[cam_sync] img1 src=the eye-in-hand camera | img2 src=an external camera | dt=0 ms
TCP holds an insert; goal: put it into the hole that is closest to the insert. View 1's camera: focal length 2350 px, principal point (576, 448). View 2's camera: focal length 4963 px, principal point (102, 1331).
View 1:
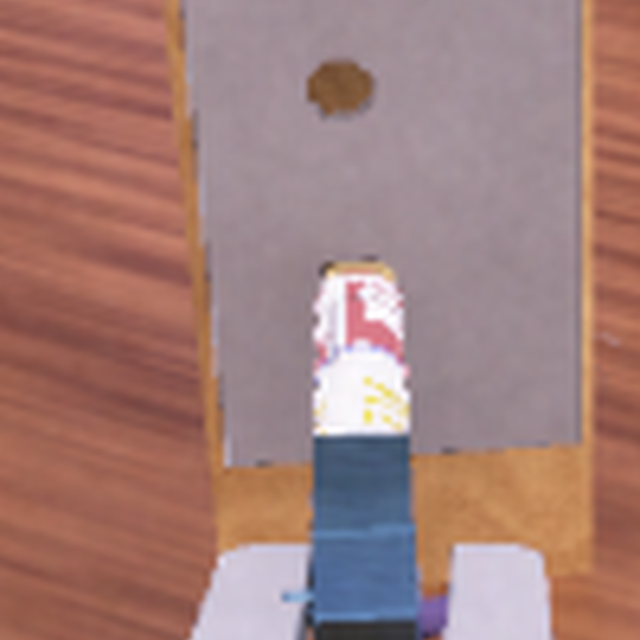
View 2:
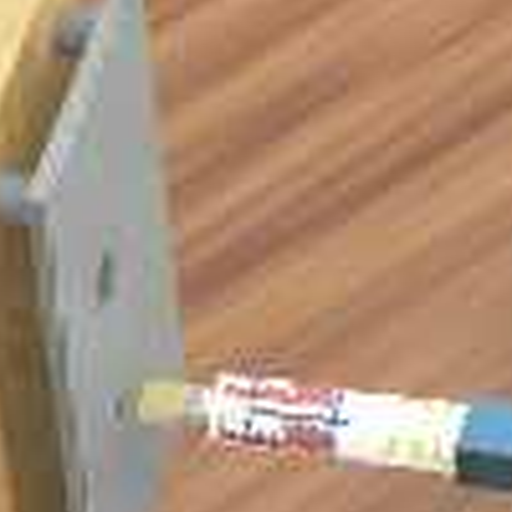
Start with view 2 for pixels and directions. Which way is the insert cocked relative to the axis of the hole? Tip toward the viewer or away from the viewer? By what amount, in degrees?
3° away
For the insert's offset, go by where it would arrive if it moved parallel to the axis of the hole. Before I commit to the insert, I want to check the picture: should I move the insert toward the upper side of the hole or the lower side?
Move it toward the lower side in the picture.
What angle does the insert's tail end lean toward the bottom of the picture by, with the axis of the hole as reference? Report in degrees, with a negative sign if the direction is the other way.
0
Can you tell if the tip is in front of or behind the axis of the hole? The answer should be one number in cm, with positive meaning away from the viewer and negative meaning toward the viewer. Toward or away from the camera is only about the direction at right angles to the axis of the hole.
-0.05
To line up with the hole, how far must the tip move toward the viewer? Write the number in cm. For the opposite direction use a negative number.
-0.05
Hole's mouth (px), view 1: (350, 267)
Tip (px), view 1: (358, 266)
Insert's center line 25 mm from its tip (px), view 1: (361, 392)
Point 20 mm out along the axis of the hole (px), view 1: (360, 369)
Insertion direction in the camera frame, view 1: [-0.12, -0.53, 0.84]
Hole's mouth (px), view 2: (121, 407)
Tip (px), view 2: (143, 397)
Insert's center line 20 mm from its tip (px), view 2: (316, 420)
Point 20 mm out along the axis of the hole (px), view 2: (294, 430)
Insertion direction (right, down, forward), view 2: [-0.96, -0.17, 0.23]
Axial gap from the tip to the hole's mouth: 0.26 cm
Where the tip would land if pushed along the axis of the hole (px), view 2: (121, 394)
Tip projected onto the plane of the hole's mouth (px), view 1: (357, 254)
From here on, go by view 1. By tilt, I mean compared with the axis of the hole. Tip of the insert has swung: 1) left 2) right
2
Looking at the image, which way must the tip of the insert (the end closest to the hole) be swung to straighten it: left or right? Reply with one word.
left
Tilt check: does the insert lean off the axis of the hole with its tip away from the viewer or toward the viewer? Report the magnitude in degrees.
2° away
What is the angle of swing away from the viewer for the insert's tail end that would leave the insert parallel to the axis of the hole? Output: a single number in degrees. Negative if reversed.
2
